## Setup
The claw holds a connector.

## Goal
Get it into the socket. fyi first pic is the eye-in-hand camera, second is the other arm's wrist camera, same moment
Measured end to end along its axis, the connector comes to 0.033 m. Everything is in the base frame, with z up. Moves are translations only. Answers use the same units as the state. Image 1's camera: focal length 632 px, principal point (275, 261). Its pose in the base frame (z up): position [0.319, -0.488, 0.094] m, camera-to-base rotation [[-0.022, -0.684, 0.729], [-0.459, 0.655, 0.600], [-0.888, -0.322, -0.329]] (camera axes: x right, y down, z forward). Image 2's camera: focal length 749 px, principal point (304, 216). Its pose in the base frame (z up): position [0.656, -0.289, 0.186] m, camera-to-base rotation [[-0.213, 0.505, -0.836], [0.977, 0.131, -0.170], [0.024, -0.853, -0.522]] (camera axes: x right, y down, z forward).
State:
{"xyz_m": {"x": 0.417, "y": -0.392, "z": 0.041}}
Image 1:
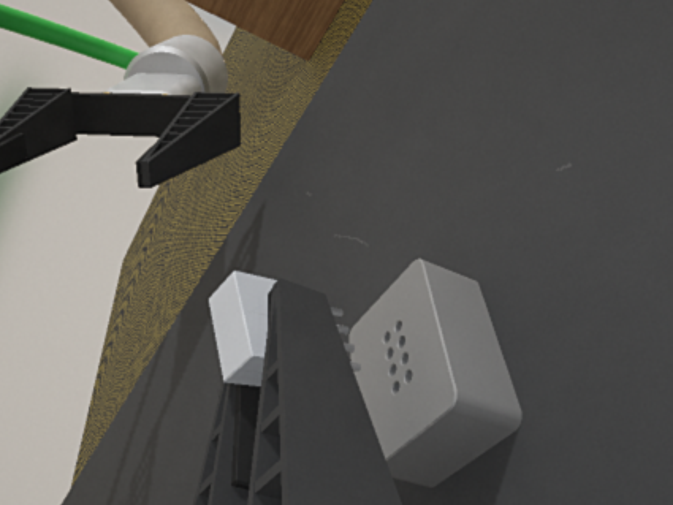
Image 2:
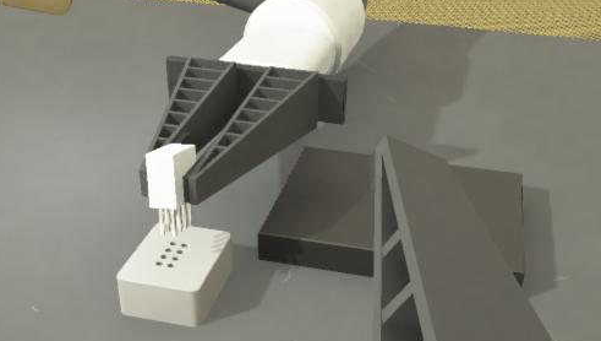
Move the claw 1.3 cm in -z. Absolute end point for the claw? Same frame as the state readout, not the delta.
{"x": 0.417, "y": -0.392, "z": 0.028}
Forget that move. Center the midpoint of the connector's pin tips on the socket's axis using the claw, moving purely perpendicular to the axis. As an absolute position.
{"x": 0.416, "y": -0.395, "z": 0.041}
